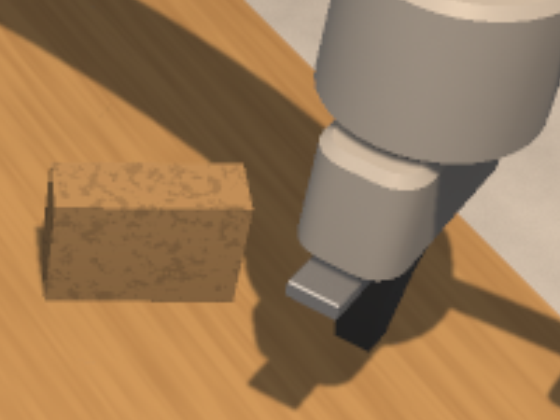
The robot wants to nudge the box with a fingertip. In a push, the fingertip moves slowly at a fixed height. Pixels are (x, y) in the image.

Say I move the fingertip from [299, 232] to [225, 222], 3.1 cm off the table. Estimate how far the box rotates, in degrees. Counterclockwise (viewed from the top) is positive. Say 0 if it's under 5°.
0

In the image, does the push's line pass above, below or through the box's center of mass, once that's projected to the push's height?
Through it

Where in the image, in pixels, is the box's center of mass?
[142, 233]

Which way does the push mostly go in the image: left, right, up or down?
left
